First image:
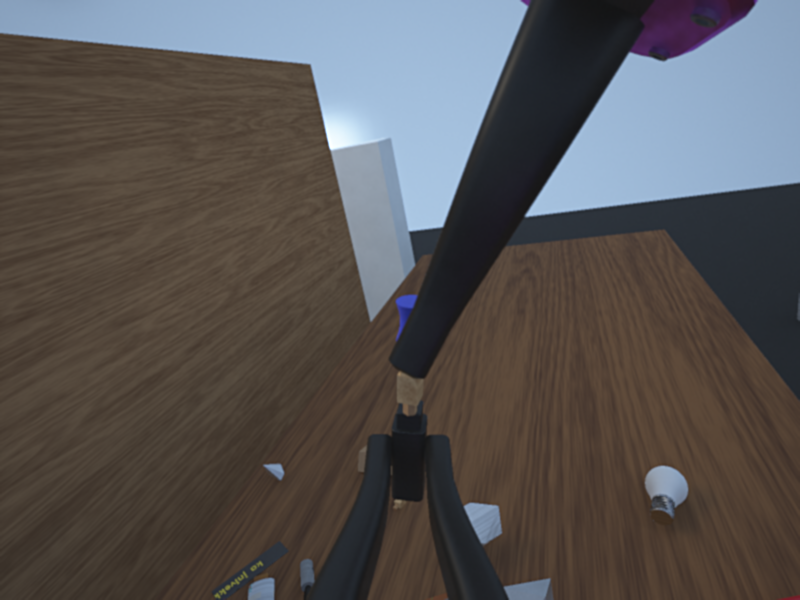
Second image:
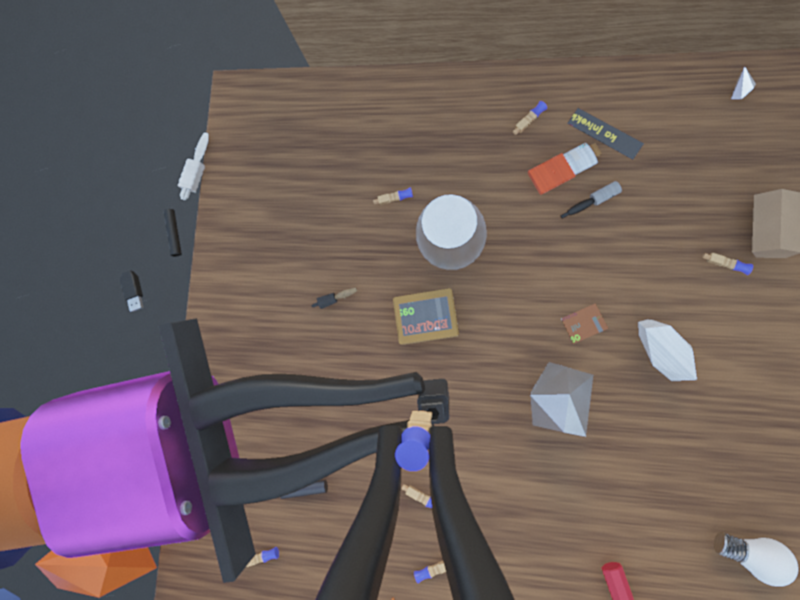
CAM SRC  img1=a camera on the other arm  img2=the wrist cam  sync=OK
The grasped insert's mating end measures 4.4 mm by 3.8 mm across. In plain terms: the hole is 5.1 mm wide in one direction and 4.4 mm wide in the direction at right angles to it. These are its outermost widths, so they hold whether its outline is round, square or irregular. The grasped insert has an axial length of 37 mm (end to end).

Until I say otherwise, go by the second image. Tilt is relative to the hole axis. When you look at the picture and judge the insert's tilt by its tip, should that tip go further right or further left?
The tip should go further left.
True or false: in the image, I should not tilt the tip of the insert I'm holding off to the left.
False
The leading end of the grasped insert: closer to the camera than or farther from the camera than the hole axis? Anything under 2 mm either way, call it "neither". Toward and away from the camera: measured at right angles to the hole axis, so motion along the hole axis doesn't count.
neither
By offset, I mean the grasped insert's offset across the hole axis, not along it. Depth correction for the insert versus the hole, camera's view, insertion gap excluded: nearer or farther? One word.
nearer
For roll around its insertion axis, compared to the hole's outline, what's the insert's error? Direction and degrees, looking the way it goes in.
Clockwise 10°
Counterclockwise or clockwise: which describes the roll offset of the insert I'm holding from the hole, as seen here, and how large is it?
Clockwise, 10°.
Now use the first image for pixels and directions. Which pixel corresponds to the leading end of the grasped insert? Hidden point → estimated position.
[409, 412]
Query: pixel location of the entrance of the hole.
[410, 406]
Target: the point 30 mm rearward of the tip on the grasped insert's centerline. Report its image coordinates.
[411, 323]
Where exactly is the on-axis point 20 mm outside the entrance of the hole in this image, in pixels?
[411, 348]
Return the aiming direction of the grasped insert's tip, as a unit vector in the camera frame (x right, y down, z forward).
[-0.01, 0.92, 0.38]
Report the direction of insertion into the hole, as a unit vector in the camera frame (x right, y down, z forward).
[-0.01, 0.93, 0.36]
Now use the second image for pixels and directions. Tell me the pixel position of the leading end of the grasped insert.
[422, 416]
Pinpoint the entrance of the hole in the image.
[432, 414]
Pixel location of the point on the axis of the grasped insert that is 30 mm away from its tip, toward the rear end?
[414, 446]
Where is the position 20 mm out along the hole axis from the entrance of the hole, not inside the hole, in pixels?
[430, 432]
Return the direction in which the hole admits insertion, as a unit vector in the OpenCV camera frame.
[0.10, -0.06, 0.99]
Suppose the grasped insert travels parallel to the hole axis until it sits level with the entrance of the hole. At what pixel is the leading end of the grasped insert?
[422, 415]
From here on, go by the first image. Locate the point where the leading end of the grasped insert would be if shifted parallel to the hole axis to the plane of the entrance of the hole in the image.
[409, 412]
